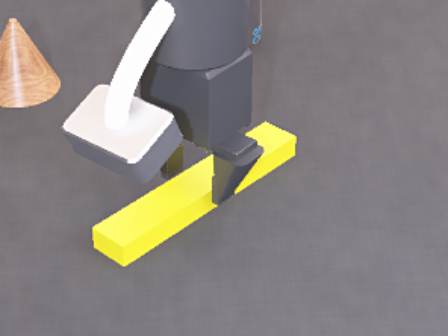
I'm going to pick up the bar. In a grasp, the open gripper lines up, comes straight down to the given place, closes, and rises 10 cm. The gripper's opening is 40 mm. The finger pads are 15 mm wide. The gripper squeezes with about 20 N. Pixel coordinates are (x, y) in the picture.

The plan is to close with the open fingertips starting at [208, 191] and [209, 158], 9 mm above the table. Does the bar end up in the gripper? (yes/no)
no
